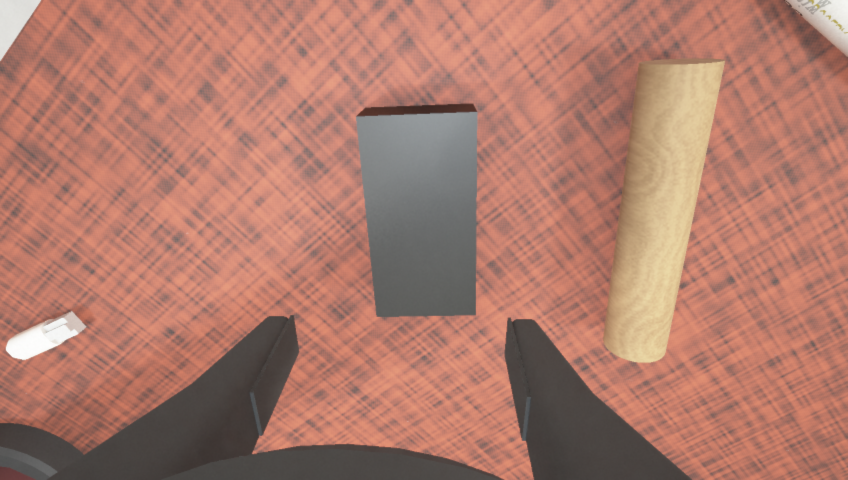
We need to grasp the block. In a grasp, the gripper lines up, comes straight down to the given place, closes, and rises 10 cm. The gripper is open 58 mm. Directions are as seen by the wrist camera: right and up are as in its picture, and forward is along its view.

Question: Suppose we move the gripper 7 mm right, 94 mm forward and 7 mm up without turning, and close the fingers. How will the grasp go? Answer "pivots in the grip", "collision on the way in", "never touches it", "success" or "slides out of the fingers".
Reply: success

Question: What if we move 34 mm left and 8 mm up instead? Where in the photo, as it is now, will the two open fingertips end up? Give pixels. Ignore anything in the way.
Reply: [174, 305] and [381, 307]
